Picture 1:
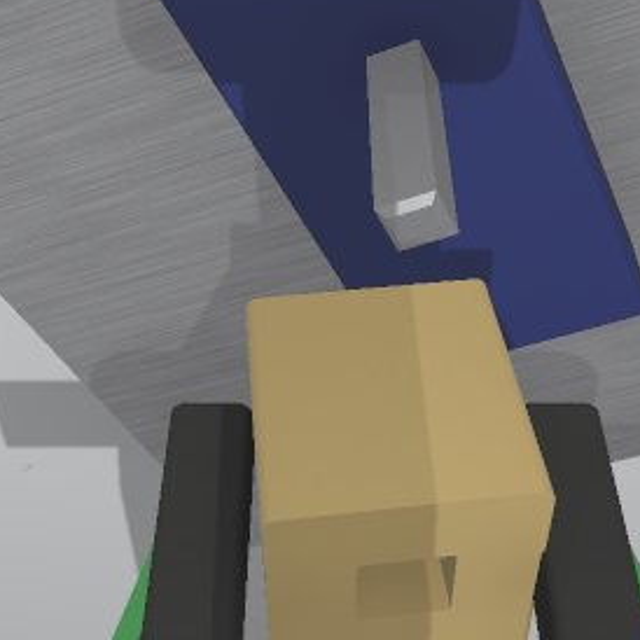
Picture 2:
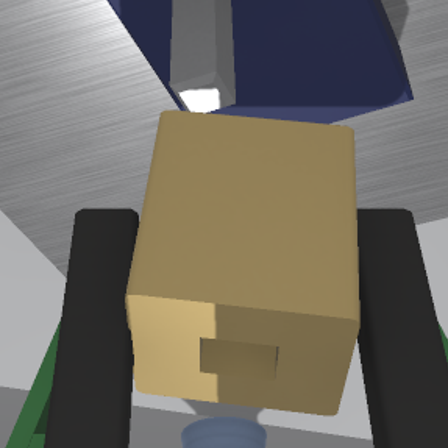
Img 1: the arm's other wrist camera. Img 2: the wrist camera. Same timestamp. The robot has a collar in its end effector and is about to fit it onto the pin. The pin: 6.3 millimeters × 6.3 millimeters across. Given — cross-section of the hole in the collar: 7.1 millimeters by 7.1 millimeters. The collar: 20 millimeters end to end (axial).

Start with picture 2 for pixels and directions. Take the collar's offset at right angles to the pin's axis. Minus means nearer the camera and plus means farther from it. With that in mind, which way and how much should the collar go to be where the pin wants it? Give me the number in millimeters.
+3 mm

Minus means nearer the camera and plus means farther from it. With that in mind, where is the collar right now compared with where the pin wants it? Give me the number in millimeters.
-3 mm

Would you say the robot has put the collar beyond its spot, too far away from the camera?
No

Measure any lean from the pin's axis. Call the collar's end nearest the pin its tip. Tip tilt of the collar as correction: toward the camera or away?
As correction, the tip should be tilted 3° away from the camera.

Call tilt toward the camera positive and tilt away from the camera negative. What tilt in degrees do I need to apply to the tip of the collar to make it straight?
-3°

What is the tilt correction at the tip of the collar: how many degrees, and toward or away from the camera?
3° away from the camera

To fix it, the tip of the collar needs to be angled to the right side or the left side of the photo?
It needs to be angled to the left side.

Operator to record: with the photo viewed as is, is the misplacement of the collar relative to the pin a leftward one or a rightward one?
Rightward

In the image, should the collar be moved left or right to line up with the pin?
Left

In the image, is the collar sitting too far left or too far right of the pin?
Right

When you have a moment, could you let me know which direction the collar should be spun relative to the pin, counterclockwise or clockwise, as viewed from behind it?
Counterclockwise
